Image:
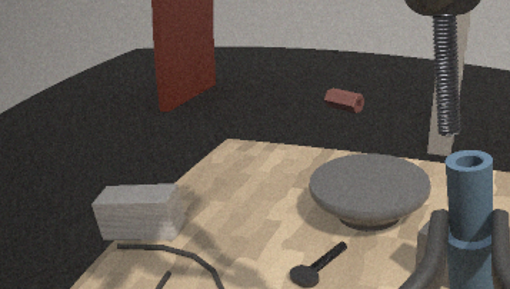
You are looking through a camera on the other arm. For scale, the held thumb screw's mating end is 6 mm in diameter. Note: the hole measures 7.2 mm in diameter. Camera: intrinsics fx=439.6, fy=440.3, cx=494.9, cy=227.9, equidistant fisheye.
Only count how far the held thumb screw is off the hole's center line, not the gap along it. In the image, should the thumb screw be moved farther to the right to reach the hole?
Yes
